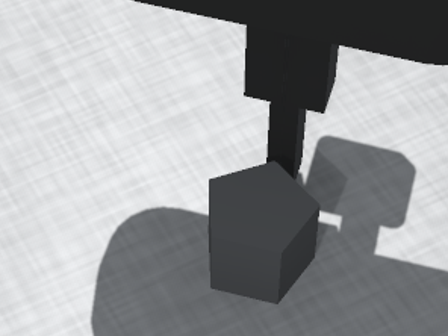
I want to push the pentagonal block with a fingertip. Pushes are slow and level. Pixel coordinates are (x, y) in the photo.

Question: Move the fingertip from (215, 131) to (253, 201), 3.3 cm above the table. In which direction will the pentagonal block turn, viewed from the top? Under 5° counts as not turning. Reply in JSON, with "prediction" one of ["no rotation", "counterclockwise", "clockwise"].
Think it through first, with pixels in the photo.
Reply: In the photo, it goes mostly down.
The center of mass is at (257, 233). Projected to the push's height, it's at (258, 213).
The push's line passes through the center of mass.
Pushing down, through the center of mass, slides it with almost no turn.
Answer: {"prediction": "no rotation"}
